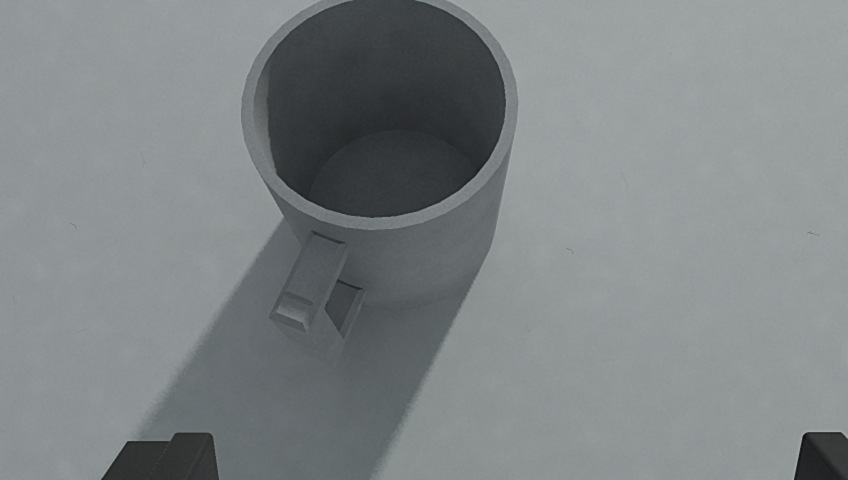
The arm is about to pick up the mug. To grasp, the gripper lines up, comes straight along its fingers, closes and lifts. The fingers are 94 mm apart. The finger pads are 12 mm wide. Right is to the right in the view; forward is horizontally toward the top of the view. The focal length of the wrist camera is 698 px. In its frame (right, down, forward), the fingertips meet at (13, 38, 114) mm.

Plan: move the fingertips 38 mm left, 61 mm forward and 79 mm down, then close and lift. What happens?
It's held firmly, and lifts cleanly.

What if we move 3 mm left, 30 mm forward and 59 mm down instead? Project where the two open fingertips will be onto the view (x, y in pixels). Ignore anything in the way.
(288, 355) and (652, 354)

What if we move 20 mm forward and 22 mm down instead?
(260, 370) and (724, 369)

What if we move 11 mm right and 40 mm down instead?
(322, 478) and (755, 478)

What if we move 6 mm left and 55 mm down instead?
(265, 477) and (659, 478)
